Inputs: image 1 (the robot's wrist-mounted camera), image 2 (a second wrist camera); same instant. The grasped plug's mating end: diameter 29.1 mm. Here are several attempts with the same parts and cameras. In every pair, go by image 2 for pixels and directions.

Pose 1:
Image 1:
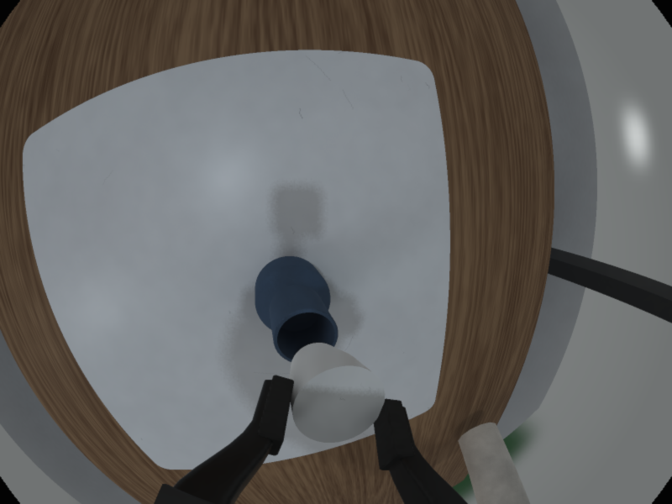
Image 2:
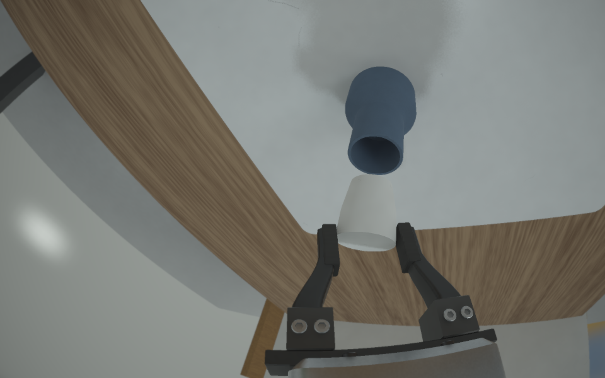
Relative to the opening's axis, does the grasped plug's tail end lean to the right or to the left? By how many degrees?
3° right

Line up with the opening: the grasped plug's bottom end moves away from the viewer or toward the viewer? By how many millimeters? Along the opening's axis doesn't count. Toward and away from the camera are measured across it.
0 mm
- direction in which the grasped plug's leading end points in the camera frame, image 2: [0.19, -0.88, 0.43]

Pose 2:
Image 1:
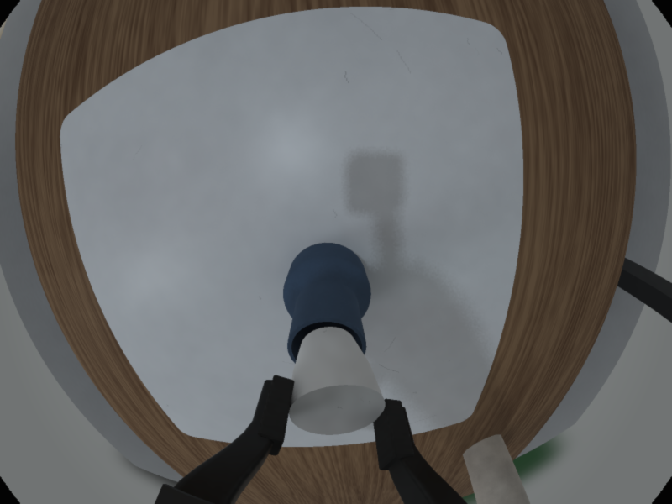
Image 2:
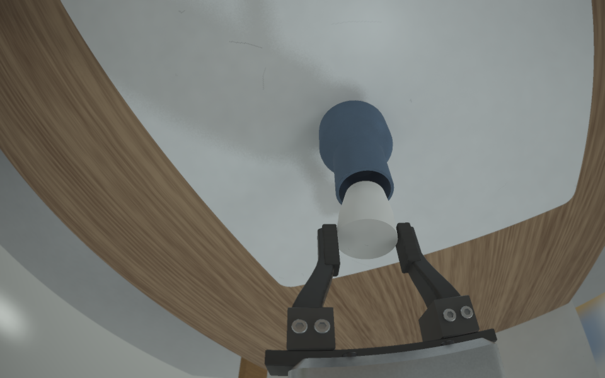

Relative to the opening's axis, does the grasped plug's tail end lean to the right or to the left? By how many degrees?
5° left

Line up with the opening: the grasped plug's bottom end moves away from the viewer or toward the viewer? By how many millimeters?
2 mm toward
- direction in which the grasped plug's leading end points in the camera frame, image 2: [0.13, -0.64, 0.76]

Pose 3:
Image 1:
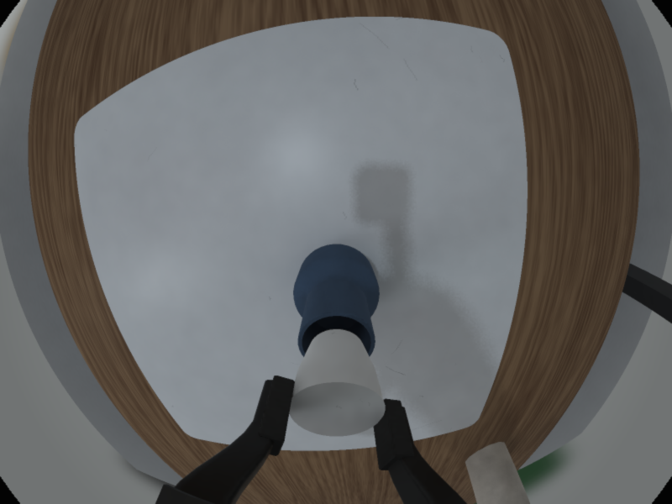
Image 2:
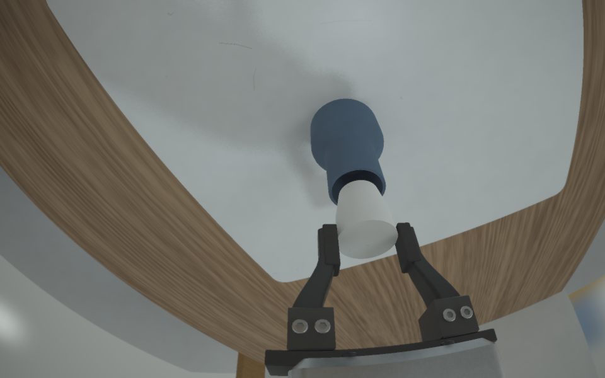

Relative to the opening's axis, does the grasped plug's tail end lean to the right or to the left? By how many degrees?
0°

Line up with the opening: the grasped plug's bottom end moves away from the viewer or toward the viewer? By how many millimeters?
0 mm
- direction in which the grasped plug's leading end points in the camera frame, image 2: [0.00, -0.67, 0.75]

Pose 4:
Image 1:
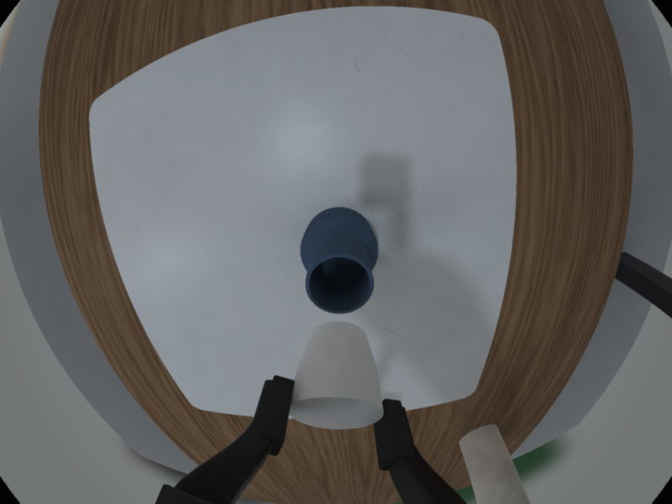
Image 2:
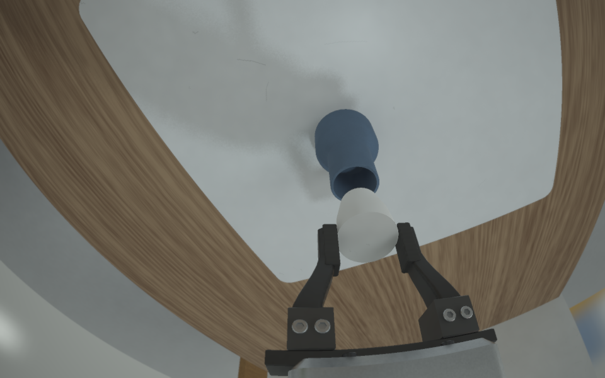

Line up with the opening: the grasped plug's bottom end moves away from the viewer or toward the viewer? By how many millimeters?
9 mm away
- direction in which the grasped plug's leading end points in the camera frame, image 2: [0.04, -0.45, 0.89]
